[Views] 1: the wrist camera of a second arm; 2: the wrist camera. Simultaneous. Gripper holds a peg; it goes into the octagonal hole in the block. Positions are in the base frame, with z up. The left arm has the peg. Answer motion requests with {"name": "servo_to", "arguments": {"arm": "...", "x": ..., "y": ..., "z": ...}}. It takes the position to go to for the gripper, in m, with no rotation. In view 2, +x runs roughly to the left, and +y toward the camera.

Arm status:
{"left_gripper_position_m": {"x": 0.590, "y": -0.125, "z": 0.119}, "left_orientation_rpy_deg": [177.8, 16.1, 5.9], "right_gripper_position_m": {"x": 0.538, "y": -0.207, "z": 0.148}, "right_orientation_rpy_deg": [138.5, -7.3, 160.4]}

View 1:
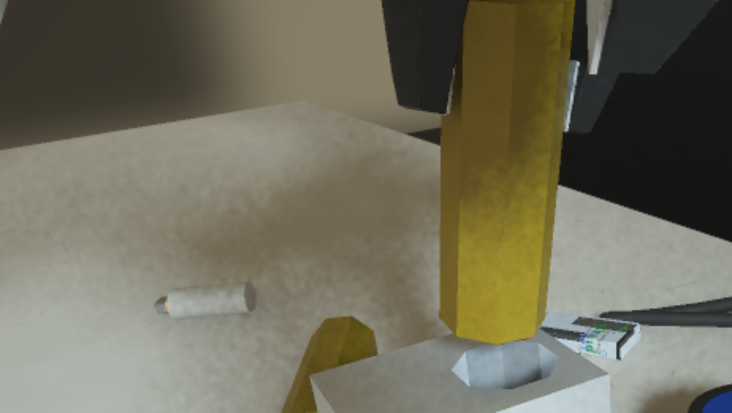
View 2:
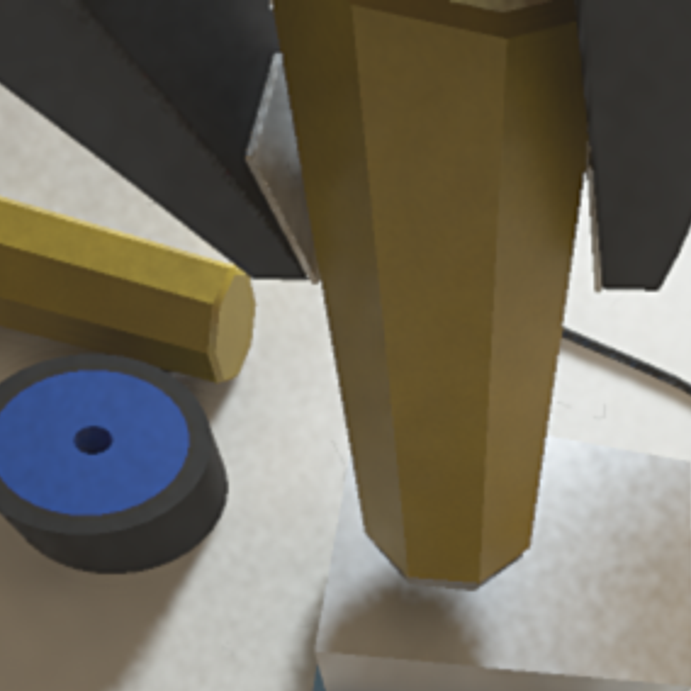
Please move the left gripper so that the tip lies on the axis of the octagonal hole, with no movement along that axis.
{"name": "servo_to", "arguments": {"arm": "left", "x": 0.591, "y": -0.130, "z": 0.119}}

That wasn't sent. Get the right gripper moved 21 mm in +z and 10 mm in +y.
{"name": "servo_to", "arguments": {"arm": "right", "x": 0.538, "y": -0.197, "z": 0.169}}

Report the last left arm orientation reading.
[177.8, 16.1, 5.9]
